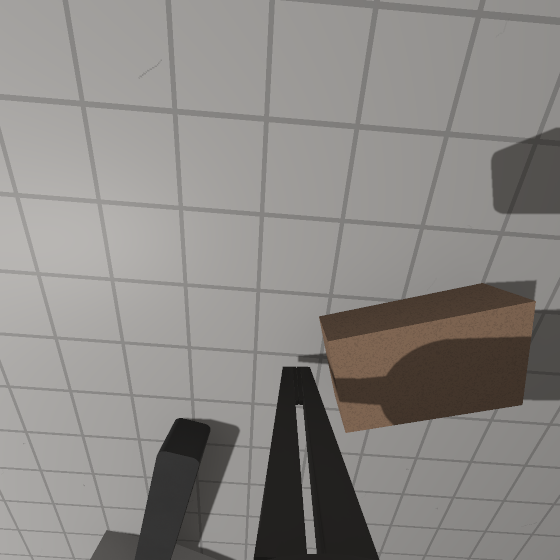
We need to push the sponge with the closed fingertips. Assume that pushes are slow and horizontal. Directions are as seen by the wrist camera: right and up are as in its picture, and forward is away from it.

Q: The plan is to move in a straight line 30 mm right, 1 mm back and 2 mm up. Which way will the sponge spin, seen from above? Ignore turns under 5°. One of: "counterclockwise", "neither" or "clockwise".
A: neither

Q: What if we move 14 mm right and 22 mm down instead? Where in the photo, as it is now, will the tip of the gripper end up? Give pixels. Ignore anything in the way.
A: (318, 403)
